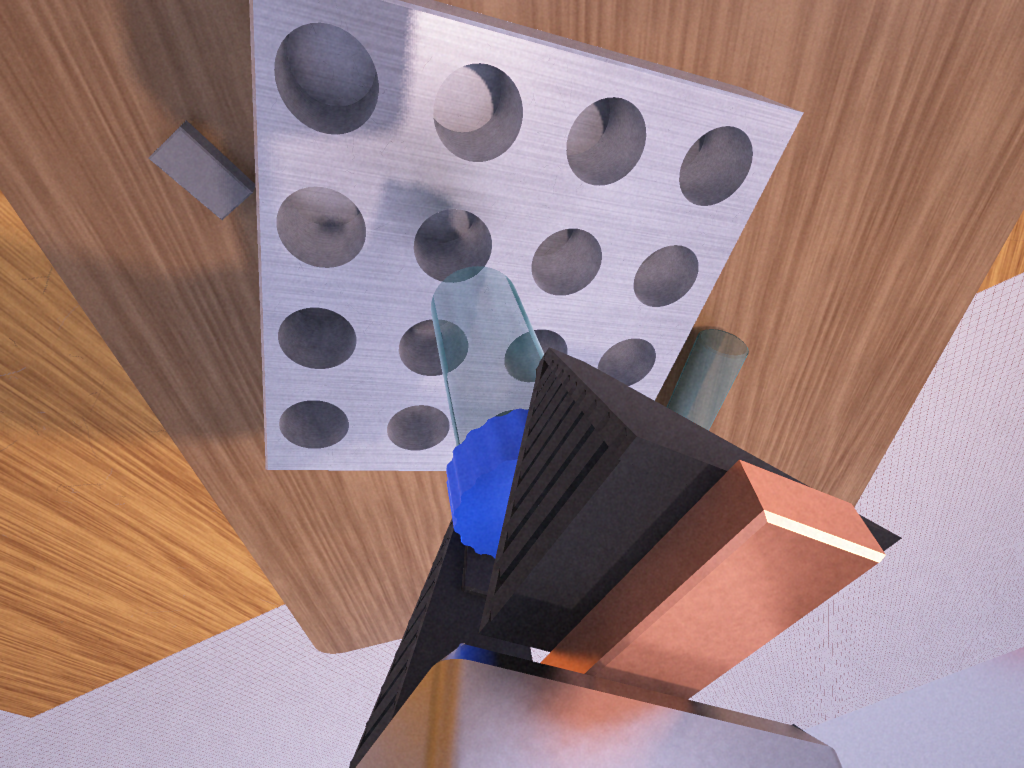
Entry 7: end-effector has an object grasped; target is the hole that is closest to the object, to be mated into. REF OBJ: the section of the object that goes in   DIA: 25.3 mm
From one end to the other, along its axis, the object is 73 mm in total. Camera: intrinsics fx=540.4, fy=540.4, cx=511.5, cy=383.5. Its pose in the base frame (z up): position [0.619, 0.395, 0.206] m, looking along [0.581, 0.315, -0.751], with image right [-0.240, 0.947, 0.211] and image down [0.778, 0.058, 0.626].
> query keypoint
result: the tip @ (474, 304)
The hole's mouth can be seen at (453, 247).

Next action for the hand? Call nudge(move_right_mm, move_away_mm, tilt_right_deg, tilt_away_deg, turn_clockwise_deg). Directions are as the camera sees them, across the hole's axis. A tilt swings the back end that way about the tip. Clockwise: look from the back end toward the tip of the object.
nudge(-1.1, -2.6, 0, 0, 0)
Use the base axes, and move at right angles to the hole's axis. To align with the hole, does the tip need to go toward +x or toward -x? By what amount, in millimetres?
1.8 mm -x
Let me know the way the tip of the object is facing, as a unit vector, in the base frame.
[0.00, 0.00, -1.00]
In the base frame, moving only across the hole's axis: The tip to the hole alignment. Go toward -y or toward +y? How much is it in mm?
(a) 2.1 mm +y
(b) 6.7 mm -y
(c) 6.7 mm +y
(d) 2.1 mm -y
d
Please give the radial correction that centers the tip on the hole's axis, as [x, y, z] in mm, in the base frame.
[-1.8, -2.1, 0.0]
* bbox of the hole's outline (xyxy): [413, 209, 491, 282]
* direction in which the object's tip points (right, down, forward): [-0.21, -0.63, 0.75]
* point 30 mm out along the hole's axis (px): (466, 292)
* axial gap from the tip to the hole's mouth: 33.2 mm
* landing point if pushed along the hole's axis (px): (458, 253)
